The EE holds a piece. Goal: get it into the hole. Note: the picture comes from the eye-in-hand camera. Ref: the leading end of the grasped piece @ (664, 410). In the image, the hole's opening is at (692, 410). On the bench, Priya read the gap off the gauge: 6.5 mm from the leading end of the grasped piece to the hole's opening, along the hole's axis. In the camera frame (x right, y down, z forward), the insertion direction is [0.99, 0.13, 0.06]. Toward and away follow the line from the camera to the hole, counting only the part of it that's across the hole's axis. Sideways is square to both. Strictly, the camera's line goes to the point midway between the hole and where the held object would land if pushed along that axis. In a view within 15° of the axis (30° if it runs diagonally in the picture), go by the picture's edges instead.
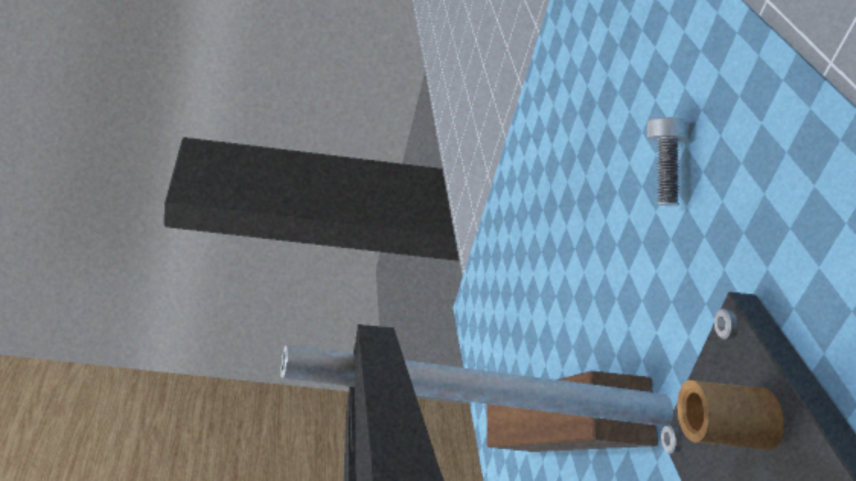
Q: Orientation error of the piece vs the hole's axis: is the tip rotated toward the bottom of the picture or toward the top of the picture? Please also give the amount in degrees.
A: 1 degree down
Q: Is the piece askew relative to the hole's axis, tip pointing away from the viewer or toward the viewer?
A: Away
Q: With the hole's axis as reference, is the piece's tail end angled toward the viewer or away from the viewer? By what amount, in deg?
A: 4 degrees toward
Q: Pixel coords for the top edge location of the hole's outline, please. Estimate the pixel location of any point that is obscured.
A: (691, 391)
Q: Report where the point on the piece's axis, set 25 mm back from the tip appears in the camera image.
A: (555, 396)
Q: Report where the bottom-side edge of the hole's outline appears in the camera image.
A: (693, 430)
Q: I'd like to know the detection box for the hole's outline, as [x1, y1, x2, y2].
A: [682, 391, 702, 430]
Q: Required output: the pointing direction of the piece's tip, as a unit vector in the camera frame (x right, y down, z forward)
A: [0.98, 0.17, 0.11]
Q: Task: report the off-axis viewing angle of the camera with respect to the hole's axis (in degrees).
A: 61
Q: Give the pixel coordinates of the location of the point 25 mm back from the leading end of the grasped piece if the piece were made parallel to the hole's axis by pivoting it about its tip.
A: (551, 398)
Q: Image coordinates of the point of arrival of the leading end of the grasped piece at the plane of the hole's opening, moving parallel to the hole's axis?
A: (694, 413)
